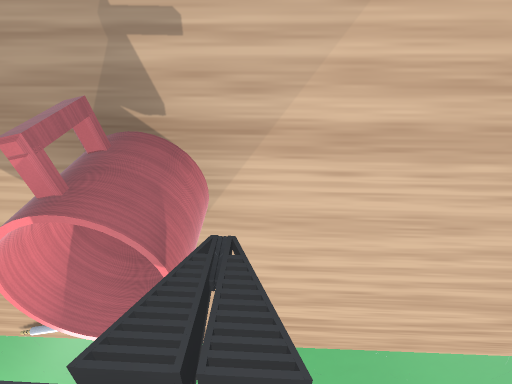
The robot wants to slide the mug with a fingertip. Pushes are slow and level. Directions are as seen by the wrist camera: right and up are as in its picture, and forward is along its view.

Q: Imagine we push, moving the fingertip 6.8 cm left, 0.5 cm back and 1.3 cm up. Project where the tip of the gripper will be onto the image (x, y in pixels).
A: (68, 214)

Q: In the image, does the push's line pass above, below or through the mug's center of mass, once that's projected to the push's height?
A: Above it

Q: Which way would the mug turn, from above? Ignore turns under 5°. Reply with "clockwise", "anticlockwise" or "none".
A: anticlockwise
